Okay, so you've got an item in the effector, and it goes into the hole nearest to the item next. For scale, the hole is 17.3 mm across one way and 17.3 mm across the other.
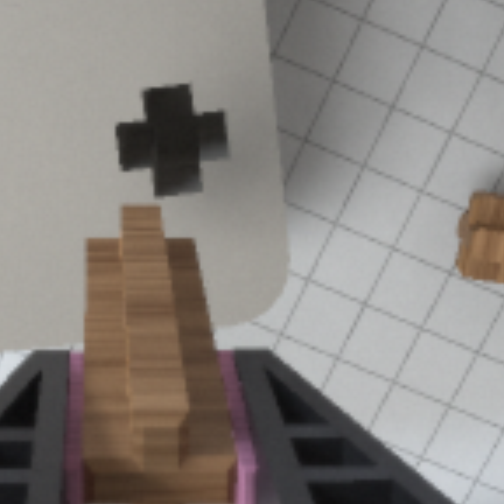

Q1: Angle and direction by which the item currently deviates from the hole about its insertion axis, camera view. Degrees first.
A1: 7° clockwise
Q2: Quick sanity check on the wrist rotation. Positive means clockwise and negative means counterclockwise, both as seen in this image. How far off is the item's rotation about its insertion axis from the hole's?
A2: 7°
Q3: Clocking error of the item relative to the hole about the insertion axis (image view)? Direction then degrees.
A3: CW 7 deg
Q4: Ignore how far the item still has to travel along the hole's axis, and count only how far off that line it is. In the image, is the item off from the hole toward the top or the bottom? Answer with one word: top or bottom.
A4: bottom
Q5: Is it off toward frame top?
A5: No
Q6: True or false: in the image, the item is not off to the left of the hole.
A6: False
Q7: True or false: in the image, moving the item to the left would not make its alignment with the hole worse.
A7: False
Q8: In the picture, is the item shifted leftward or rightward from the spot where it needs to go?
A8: It's shifted leftward.
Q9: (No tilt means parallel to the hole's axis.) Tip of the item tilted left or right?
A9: Left
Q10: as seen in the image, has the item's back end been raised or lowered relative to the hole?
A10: it's been lowered.
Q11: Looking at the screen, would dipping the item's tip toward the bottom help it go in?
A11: Yes
